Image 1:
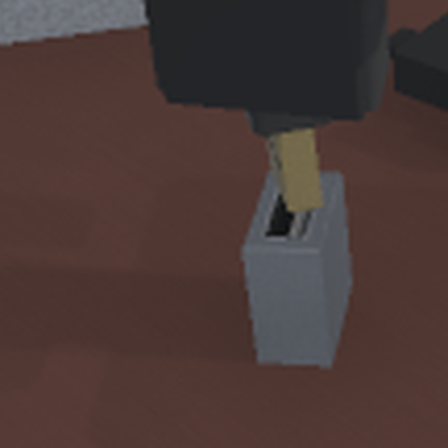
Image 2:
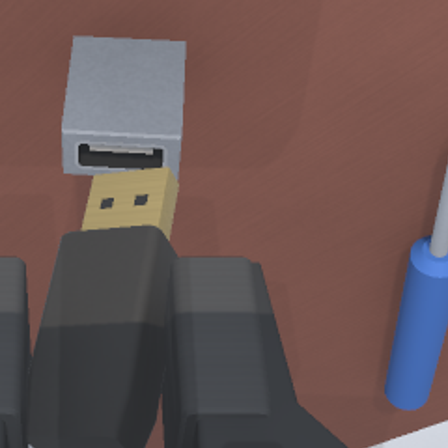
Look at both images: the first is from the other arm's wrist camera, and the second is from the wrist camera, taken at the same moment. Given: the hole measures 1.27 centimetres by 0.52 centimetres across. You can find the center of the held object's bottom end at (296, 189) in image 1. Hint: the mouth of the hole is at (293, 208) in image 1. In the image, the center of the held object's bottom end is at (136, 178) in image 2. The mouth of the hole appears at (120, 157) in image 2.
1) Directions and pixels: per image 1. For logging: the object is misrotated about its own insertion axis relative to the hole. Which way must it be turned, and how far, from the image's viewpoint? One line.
clockwise 23 degrees
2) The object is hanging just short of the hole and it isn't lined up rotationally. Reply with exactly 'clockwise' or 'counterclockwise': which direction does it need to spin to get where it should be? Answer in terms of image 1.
clockwise
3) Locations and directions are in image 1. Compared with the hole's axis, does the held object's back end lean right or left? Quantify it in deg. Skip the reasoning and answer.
2 deg left
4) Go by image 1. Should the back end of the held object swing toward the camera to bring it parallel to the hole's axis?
yes
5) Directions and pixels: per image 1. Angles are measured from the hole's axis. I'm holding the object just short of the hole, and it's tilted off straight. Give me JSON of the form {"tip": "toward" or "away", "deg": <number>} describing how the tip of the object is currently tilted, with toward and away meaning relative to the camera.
{"tip": "toward", "deg": 7}
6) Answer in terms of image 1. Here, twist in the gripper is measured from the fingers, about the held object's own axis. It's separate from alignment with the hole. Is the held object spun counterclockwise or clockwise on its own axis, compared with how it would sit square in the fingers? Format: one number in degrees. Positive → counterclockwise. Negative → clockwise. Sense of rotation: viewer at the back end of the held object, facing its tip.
25
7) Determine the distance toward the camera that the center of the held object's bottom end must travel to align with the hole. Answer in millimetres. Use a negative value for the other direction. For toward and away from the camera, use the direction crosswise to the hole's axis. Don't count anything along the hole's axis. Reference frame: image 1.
-2.9
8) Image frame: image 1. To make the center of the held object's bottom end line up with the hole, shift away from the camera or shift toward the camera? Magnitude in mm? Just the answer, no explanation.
2.9 mm away
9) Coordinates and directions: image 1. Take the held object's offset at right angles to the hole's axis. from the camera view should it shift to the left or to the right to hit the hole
to the left
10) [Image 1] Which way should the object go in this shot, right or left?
It should go left.
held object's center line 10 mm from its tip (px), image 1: (287, 120)
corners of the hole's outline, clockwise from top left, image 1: (283, 179), (321, 181), (304, 238), (264, 236)
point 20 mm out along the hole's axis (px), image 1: (279, 80)
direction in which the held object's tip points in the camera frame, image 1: [0.05, 0.83, 0.55]
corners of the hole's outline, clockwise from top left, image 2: (78, 143), (163, 148), (162, 170), (78, 165)
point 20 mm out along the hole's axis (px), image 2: (111, 267)
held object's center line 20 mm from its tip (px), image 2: (112, 296)
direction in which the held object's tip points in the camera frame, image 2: [0.20, -0.82, 0.53]
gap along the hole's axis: 5.2 mm
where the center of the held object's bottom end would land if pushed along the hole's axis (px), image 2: (138, 152)
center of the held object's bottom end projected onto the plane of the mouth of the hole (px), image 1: (300, 220)
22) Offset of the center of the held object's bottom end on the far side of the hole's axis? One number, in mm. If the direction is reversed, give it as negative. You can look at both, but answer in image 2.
-1.5
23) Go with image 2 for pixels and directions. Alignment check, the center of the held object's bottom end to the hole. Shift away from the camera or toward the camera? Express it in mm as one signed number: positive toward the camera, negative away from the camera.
-1.5
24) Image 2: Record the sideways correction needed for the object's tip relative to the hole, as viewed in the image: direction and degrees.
Left, 6°
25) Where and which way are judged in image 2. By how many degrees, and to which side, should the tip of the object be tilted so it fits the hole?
6° to the left
